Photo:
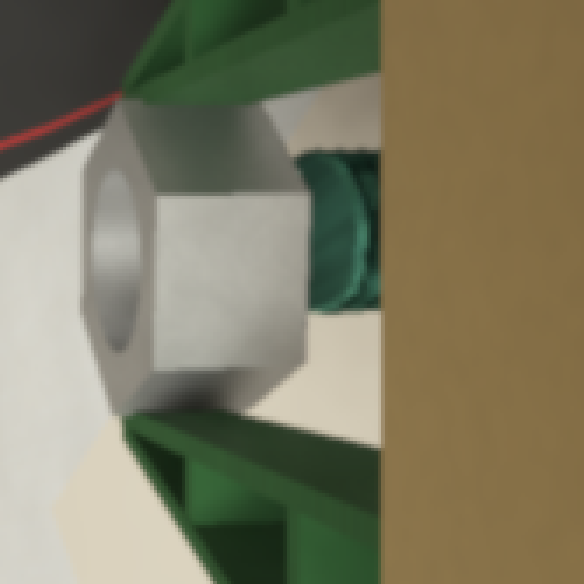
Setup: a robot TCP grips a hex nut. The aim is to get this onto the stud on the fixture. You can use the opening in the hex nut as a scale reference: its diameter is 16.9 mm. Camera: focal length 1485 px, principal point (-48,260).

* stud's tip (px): (307,232)
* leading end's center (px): (256,257)
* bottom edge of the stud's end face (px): (310,308)
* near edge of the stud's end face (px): (356,230)
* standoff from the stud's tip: 5.8 mm
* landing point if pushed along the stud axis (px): (307,255)
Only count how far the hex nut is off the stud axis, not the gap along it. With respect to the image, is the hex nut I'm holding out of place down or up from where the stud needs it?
down
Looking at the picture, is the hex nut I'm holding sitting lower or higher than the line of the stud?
lower
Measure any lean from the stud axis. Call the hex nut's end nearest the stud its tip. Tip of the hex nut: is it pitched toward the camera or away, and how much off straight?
Toward, 14°
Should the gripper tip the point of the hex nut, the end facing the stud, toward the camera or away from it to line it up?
Away from it
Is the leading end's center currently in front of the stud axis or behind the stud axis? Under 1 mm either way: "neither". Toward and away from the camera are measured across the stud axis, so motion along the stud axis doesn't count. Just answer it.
neither
